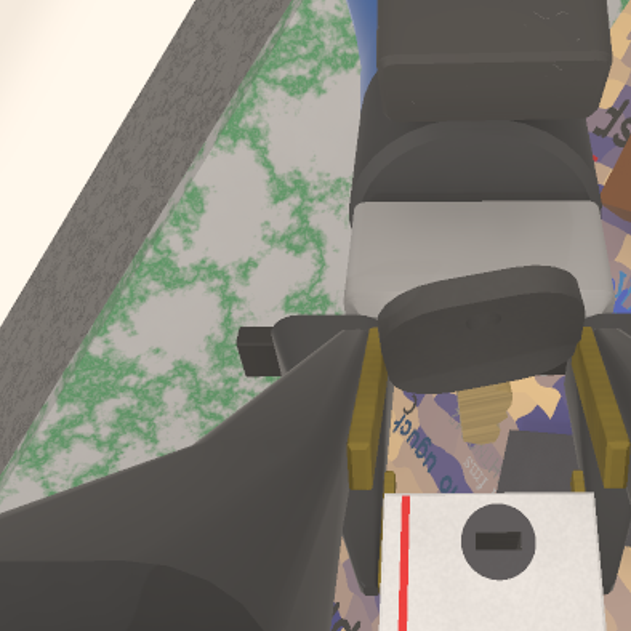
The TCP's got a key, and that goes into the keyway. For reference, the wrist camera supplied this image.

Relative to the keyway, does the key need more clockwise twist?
Yes.
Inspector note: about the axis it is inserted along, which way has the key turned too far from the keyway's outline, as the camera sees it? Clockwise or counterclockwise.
counterclockwise
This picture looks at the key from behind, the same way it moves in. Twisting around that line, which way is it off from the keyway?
Counterclockwise.
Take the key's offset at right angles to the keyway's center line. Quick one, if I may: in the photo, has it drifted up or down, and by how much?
Up, 9 mm
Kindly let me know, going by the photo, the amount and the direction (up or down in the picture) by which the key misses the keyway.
Up, 9 mm
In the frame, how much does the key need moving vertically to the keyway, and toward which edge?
9 mm, toward the bottom edge
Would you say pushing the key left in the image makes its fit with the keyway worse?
Yes
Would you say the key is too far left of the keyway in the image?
Yes
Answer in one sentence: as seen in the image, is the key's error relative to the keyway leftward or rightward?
Its error is leftward.
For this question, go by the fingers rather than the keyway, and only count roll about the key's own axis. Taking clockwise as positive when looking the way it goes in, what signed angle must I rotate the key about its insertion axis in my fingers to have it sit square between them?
10°
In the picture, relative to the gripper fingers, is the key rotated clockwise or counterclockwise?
It's rotated counterclockwise.
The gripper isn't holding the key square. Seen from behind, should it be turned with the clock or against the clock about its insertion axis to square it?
It should be turned with the clock.
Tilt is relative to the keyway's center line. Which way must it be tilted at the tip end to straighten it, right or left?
left
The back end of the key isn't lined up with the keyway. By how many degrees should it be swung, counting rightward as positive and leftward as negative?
+3°
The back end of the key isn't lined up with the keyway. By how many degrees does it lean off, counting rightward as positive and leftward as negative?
-3°
